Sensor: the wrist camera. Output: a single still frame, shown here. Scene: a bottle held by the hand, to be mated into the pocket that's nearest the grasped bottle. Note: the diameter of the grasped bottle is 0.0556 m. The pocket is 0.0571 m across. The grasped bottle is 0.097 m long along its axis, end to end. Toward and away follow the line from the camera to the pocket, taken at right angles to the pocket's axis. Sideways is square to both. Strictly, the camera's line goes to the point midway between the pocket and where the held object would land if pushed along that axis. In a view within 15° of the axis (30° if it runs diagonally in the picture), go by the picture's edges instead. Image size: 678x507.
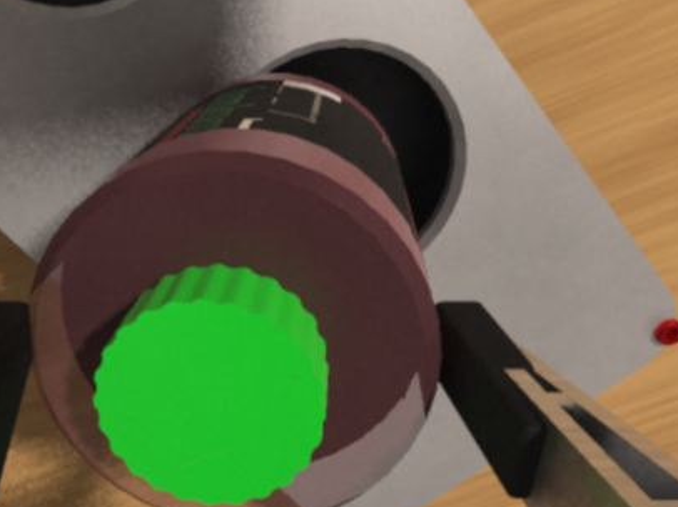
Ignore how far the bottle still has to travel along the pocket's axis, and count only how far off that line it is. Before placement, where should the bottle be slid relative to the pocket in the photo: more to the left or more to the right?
It should be slid more to the right.
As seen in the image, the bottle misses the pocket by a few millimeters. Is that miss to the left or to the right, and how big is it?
To the left, 14 mm
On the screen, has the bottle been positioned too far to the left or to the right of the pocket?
It has been positioned too far to the left.
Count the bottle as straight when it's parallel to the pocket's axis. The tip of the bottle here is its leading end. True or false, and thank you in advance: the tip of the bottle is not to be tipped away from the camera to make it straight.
True
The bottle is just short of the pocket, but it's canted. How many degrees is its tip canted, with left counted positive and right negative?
-9°
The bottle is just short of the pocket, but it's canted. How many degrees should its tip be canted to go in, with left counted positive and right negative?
+9°
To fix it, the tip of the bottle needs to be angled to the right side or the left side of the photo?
It needs to be angled to the left side.
